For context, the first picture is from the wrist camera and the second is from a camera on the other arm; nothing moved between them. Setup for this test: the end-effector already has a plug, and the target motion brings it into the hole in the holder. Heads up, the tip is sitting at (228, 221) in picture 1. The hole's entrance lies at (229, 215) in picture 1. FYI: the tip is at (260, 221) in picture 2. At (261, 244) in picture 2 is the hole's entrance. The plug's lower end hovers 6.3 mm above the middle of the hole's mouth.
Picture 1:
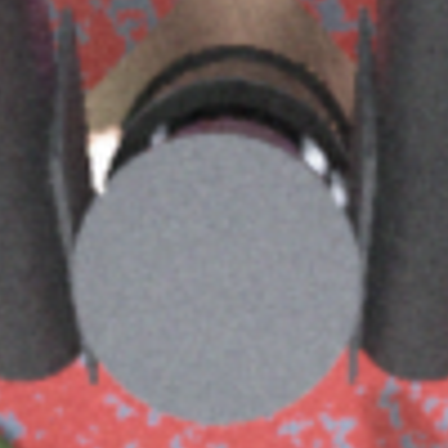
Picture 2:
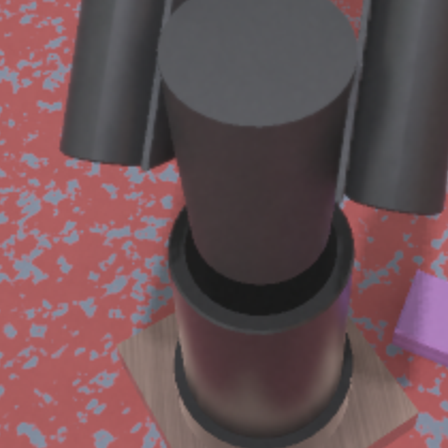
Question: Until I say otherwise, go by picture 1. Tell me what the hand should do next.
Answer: It's lined up and straight, so push it straight in.
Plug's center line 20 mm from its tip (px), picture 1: (223, 249)
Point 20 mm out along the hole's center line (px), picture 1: (224, 241)
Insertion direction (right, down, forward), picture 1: [0.00, -0.37, 0.93]
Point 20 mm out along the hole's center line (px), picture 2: (259, 169)
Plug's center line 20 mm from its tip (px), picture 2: (259, 141)
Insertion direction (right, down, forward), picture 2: [0.00, 0.69, 0.72]
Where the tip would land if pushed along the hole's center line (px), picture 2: (261, 243)
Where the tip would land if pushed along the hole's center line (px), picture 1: (229, 213)
